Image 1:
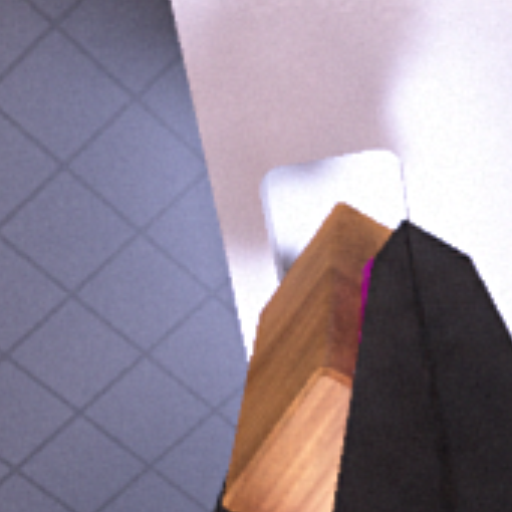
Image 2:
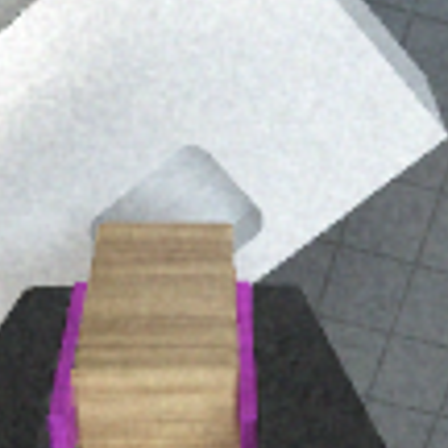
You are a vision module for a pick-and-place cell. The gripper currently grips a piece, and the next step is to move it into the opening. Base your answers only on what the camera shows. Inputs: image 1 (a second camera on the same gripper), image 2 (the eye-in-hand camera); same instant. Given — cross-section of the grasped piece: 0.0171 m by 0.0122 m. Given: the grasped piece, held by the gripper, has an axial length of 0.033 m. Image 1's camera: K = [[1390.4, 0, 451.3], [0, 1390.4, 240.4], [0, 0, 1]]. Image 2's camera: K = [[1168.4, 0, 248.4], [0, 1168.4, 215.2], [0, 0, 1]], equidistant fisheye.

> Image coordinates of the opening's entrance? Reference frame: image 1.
(342,242)

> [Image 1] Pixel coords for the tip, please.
(345,285)

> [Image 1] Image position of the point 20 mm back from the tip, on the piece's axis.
(337,387)

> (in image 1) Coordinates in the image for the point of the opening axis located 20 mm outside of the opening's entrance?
(354,329)

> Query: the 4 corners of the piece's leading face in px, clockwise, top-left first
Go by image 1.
(340,201), (431,254), (350,363), (262,315)

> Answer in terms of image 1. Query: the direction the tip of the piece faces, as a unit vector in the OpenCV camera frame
[-0.03, -0.45, 0.89]

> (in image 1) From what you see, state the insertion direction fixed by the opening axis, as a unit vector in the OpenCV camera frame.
[-0.13, -0.44, 0.89]

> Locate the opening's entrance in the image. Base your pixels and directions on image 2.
(175,226)

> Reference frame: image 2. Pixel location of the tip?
(166,263)

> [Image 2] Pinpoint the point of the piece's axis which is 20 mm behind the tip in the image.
(161,349)

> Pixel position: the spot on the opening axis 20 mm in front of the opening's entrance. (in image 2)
(160,291)

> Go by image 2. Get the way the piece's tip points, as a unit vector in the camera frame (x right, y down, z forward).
[-0.03, -0.45, 0.89]

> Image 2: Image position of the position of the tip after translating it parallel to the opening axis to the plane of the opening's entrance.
(175,229)

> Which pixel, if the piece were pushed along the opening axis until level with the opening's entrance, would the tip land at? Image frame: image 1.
(340,240)

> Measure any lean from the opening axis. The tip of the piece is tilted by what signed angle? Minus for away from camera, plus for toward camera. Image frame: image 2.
+3°

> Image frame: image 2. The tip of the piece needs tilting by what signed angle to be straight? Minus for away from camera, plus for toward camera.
-3°

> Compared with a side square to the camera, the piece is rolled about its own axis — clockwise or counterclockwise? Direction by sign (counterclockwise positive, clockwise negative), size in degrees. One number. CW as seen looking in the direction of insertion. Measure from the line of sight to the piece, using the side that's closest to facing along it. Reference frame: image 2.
5

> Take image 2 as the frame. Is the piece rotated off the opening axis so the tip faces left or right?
Left

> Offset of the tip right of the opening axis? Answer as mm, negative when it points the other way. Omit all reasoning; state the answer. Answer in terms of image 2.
0.0

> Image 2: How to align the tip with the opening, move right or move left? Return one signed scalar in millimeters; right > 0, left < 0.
0.0

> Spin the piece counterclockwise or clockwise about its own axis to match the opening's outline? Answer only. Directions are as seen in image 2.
Counterclockwise

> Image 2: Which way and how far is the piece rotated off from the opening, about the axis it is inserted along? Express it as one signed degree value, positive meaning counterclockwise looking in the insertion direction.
-40°

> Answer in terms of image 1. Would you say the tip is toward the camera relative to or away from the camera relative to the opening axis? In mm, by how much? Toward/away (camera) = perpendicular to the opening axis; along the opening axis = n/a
0.3 mm toward
